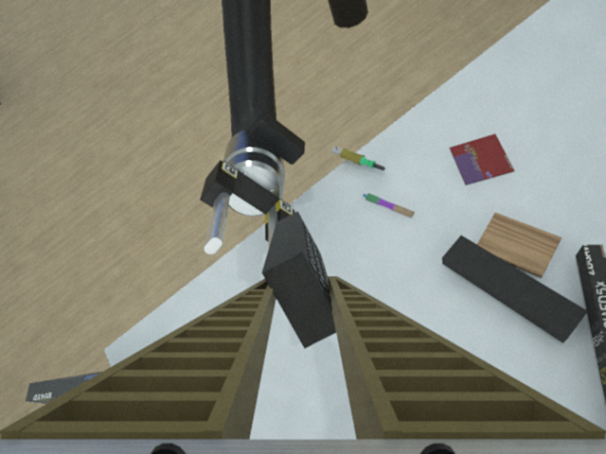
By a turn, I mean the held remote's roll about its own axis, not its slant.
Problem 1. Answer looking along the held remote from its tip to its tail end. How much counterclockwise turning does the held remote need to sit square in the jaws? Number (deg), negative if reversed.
28
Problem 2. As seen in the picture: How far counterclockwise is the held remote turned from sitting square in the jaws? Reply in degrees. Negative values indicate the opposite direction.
28
